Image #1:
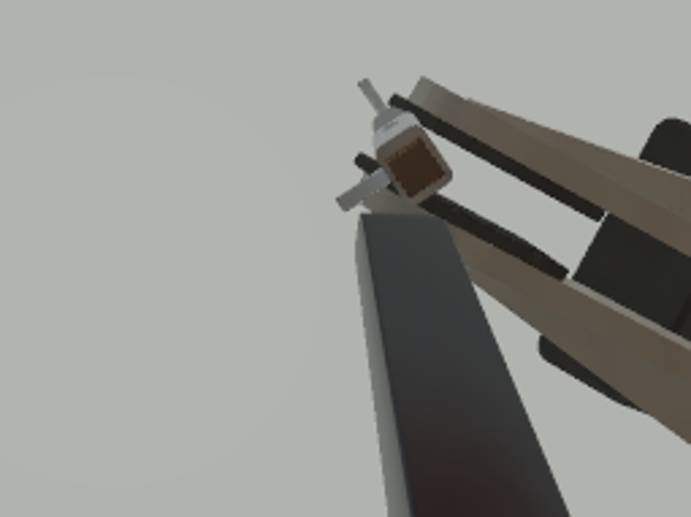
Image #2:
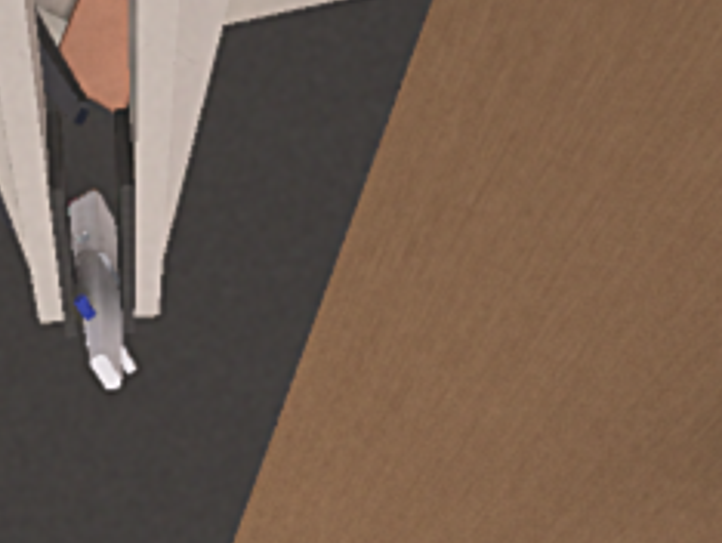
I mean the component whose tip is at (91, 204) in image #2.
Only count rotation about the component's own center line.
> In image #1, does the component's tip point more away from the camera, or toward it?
toward

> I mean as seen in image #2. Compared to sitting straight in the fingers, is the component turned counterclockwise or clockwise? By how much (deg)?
counterclockwise, 26 degrees

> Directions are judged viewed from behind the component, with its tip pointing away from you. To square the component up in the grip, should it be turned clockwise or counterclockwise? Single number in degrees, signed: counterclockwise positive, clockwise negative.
-26

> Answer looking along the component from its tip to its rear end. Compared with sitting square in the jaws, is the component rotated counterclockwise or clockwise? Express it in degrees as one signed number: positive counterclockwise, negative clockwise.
-26

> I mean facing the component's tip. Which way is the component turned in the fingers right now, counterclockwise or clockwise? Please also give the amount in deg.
clockwise, 26 degrees
